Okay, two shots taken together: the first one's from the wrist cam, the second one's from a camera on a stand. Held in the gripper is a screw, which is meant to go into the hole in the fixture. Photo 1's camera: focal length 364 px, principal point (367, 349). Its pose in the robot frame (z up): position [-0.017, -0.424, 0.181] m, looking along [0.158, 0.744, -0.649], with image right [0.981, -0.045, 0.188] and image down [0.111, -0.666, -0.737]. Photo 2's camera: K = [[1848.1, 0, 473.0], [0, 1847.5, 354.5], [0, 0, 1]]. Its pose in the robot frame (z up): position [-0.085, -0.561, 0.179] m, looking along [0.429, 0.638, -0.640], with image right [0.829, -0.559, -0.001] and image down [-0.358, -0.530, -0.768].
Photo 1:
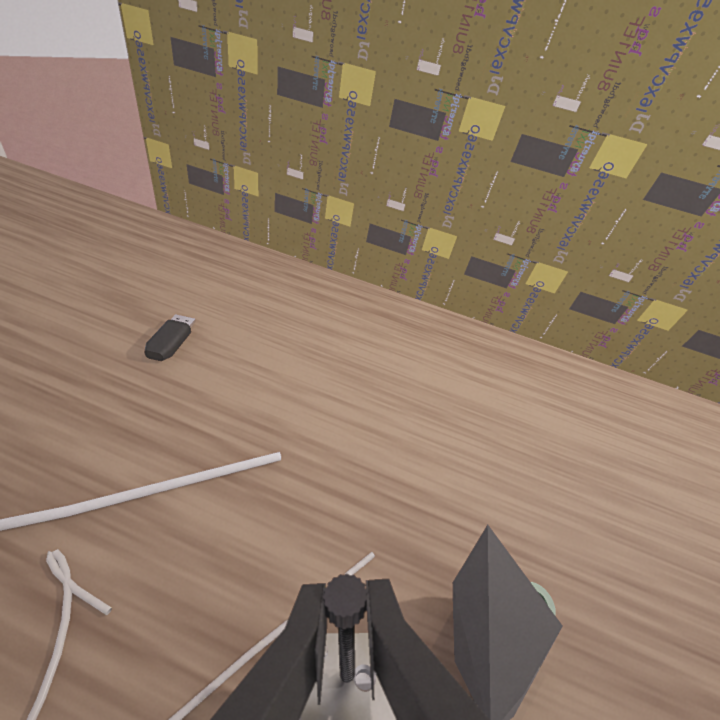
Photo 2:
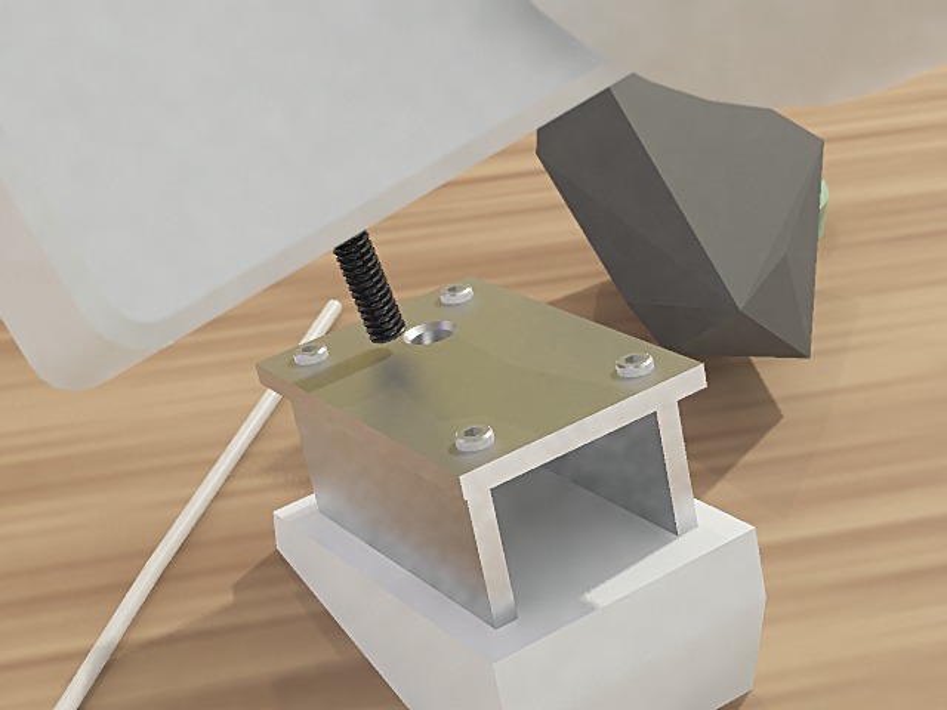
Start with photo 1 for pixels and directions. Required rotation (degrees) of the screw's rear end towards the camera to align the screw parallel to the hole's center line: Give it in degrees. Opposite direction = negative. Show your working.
Tip at (347, 673)
30 mm back along its center line: (345, 607)
If it were straight, that would be at (362, 608)
The difference has a component of 4.7 px towards the camera
At about 3.61 px/mm, that's 4.7 / 3.61 = 1.3 mm
Its rear end leans asin(1.3 / 30) = 2° that way, so its tip points away from the camera
Final answer: -2
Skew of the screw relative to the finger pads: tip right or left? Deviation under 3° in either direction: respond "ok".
ok
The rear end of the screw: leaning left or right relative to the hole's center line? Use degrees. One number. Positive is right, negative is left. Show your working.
Tip at (347, 673)
30 mm back along its center line: (345, 607)
If it were straight, that would be at (362, 608)
The difference has a component of 16.7 px left
At about 3.67 px/mm, that's 16.7 / 3.67 = 4.6 mm
Its rear end leans asin(4.6 / 30) = 9° that way, so its tip points right
Final answer: -9
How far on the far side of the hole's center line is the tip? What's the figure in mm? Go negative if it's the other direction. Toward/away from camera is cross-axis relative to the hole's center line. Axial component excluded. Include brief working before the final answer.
Photo 1: tip at (347, 673), hole at (364, 677)
Photo 2: tip at (388, 334), hole at (430, 332)
Let g be the gap along the axis, d the offset away from photo 1's camera, and s the offset to the right in photo 1
s ≈ -5.3 mm
In photo 1 it looks -0.9 mm out along the axis: 0.47 g + 0.88 d + 0.03 s = -0.9
In photo 2 it looks 0.9 mm out along the axis: 0.93 g + 0.36 d + 0.03 s = 0.9
Solving: g = 1.8 mm, d = -1.8 mm
Final answer: -1.8
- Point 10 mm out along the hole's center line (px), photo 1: (369, 657)
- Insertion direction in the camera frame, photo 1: [-0.16, 0.92, 0.35]
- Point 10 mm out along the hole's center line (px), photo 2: (414, 259)
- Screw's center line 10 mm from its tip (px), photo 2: (360, 265)
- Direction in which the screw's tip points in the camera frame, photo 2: [0.33, 0.84, 0.43]
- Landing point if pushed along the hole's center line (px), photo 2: (391, 348)
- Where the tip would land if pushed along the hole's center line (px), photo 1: (346, 677)
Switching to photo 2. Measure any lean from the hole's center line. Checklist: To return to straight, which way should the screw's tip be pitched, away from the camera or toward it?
The tip should be pitched 3° toward the camera.
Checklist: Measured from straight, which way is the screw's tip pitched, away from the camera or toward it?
The tip is pitched 3° away from the camera.
